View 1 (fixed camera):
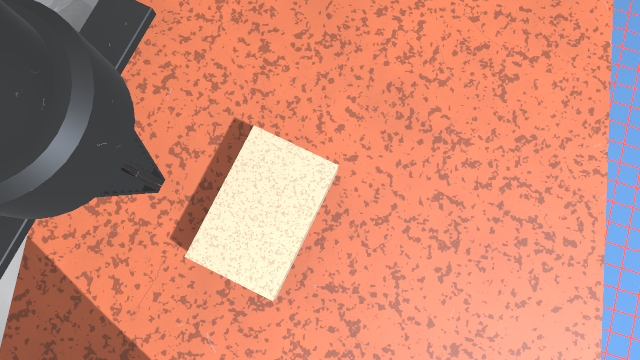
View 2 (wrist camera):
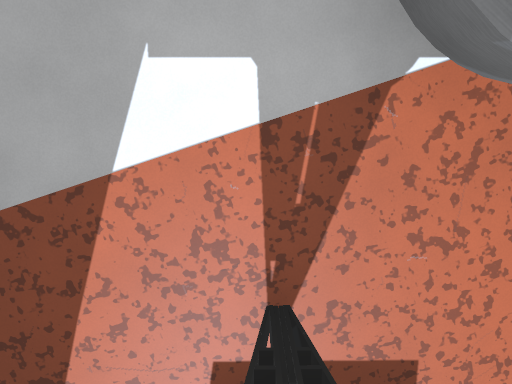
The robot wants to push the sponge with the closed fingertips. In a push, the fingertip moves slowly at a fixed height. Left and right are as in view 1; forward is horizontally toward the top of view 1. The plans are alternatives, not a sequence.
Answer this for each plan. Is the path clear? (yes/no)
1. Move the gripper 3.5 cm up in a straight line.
yes
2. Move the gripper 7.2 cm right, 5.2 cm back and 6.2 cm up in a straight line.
yes
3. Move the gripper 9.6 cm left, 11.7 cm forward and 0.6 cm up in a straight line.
no
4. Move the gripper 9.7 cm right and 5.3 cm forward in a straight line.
no
